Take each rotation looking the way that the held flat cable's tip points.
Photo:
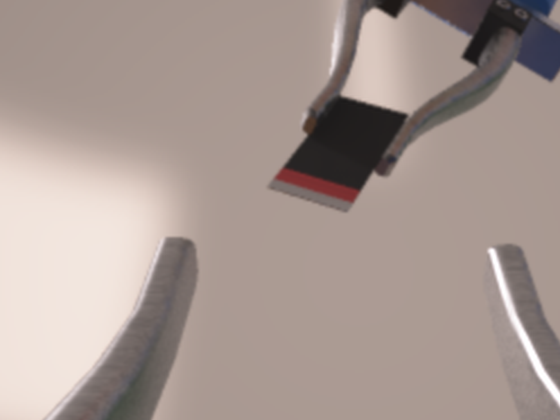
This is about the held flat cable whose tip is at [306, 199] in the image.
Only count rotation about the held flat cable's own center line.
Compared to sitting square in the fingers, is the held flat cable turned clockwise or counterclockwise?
clockwise
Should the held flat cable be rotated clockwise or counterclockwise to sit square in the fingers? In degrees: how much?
counterclockwise, 18 deg
